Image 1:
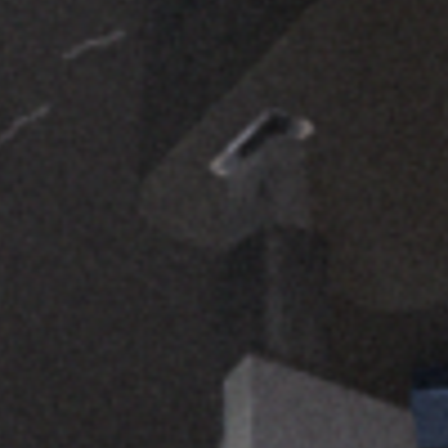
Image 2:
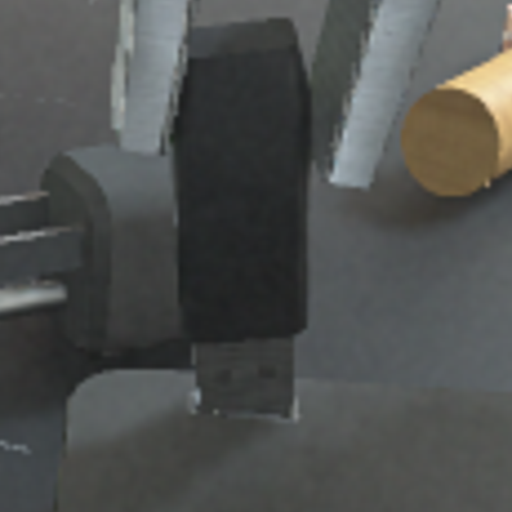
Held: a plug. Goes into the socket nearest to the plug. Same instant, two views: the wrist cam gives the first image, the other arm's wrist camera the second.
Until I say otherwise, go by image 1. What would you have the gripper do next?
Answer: Swing the plug's rear end 10° toward the viewer, pivoting on its tip. Roll it 4° clockwise, as seen from its rear end. Shift the plug 0.6 mm to the left. Then guide it straight in.
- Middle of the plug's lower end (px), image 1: [265, 157]
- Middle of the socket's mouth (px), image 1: [260, 147]
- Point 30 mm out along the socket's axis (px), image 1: [262, 368]
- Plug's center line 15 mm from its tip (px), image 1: [268, 274]
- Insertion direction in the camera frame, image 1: [-0.01, -0.89, 0.45]
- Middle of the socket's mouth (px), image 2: [243, 405]
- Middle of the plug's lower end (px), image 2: [244, 400]
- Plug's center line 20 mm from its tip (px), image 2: [242, 263]
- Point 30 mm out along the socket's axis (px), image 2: [275, 180]
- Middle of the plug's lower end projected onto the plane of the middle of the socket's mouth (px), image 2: [243, 408]
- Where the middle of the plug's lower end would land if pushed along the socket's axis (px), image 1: [265, 149]
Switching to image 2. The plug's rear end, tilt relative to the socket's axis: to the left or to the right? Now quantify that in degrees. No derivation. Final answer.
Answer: Left, 7°
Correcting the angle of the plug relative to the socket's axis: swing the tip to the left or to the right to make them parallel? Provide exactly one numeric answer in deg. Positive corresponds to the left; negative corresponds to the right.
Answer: +7
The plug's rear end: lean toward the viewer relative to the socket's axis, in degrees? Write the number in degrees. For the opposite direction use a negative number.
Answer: +7
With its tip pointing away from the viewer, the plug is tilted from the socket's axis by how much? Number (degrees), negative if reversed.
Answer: +7
